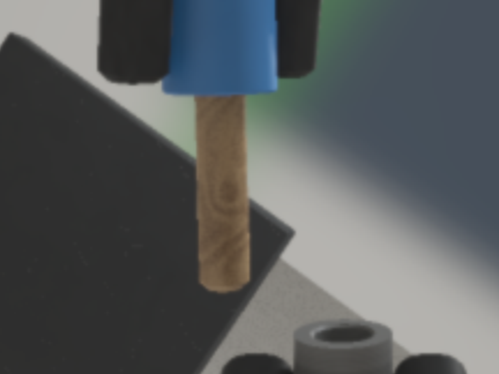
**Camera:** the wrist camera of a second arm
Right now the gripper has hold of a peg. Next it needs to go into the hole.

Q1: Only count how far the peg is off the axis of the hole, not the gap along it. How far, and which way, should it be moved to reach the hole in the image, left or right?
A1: 20.7 mm right

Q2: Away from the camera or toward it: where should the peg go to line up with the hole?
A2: Toward it
